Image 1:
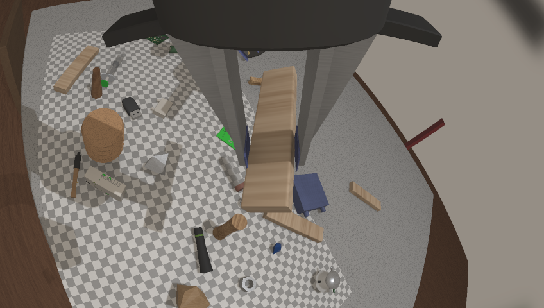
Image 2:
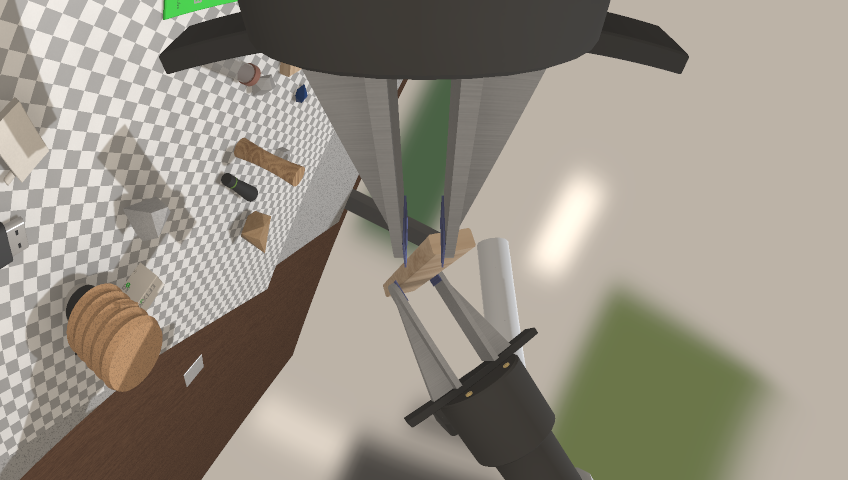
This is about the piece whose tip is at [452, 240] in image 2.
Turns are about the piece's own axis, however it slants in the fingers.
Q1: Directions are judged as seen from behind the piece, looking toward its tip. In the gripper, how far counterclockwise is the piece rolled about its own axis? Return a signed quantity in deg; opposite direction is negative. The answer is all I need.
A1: 17
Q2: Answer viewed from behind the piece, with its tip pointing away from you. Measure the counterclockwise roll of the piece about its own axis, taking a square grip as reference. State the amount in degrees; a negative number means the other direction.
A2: 17
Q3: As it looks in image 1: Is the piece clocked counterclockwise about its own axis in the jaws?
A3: Yes
